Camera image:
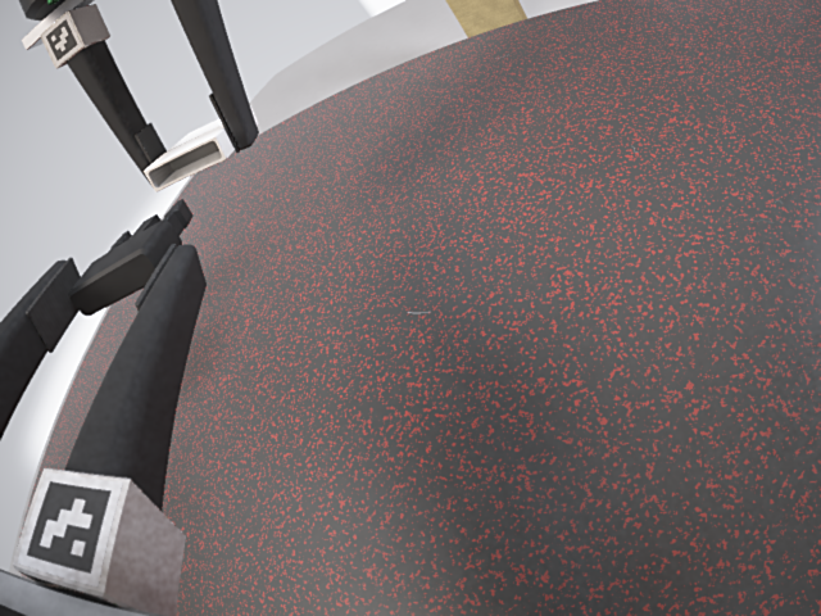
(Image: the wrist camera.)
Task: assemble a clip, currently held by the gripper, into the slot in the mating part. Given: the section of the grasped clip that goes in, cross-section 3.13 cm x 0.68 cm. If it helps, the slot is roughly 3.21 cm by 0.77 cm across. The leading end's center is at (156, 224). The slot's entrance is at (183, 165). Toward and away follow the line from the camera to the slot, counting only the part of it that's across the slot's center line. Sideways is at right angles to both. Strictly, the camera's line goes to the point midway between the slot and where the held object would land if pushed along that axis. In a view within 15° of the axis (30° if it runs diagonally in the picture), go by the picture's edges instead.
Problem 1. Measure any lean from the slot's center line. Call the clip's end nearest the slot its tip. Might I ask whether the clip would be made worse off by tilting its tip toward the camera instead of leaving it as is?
No
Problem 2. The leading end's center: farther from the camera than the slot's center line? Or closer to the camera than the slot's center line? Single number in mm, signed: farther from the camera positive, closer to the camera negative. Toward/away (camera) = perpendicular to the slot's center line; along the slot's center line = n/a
6.1
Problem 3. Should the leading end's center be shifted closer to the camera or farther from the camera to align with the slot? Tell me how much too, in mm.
closer, 6.1 mm
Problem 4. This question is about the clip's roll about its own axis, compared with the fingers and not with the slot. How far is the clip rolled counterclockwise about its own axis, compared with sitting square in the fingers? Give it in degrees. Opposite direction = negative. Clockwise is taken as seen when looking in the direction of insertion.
19
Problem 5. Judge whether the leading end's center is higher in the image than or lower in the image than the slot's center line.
lower
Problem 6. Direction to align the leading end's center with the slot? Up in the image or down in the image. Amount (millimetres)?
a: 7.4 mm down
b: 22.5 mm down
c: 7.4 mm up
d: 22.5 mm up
c
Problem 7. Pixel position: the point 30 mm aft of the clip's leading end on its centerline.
(117, 278)
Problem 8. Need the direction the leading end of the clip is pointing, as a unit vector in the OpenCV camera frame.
[-0.11, -0.62, 0.77]
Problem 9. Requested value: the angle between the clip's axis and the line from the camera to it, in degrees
37°
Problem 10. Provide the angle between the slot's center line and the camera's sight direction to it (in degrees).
31°
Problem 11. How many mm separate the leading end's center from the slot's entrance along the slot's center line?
28.1 mm
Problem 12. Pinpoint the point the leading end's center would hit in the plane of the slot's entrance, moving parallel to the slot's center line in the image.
(187, 188)
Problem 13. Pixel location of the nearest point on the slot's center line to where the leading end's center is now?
(150, 198)
